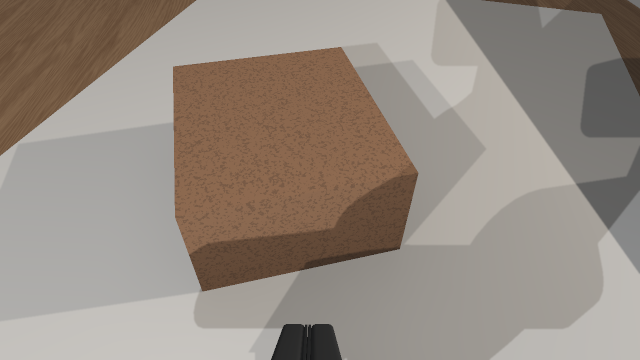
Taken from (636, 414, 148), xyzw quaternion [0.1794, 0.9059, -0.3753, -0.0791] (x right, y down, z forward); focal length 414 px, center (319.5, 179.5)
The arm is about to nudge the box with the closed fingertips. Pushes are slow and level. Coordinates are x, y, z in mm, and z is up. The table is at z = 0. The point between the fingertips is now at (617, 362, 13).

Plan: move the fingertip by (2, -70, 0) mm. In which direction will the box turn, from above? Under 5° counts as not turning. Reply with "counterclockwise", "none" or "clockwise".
clockwise

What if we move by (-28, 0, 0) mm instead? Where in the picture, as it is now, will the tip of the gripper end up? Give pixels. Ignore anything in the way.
(384, 322)

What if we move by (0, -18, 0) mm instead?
(288, 306)

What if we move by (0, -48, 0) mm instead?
(264, 242)
